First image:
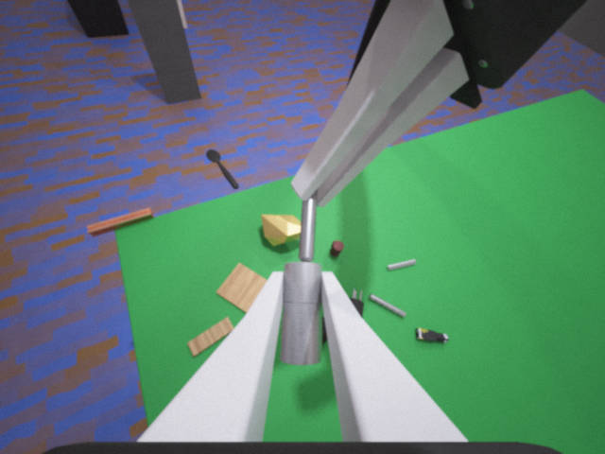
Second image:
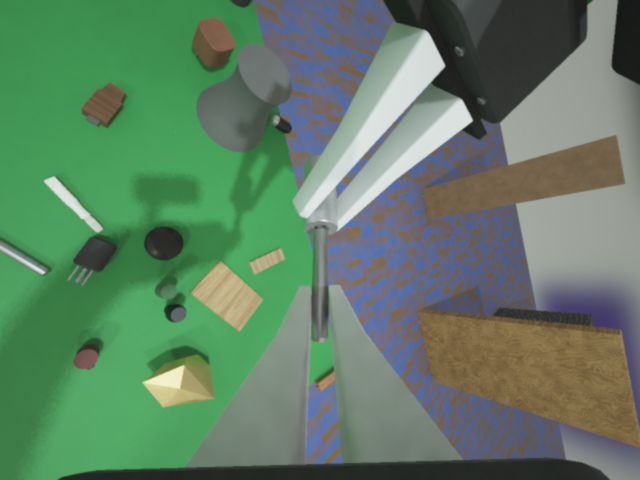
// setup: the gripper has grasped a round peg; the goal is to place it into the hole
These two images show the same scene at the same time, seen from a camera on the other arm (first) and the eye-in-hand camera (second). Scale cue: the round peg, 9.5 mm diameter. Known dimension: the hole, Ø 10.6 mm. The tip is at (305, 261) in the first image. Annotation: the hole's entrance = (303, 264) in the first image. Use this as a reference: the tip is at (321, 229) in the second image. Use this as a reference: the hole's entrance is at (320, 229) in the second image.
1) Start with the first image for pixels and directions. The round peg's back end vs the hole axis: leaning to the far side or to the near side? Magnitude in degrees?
far side, 1°
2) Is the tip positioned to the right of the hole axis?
yes
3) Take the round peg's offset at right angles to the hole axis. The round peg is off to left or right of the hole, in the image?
Right
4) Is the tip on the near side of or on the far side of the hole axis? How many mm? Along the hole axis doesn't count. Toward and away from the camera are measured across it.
near side, 1.6 mm
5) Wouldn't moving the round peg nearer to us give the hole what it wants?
No
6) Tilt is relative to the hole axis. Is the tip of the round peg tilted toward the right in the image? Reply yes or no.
no
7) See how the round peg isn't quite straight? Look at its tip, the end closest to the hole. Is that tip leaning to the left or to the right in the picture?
Left
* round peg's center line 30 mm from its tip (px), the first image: (308, 213)
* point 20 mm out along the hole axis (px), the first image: (303, 232)
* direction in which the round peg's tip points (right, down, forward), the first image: [-0.07, 0.96, -0.29]
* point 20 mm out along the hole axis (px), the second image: (321, 258)
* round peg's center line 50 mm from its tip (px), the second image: (319, 309)
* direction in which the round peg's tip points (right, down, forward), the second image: [0.01, -0.90, 0.43]
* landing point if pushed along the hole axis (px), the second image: (320, 227)
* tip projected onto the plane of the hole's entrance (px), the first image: (305, 264)
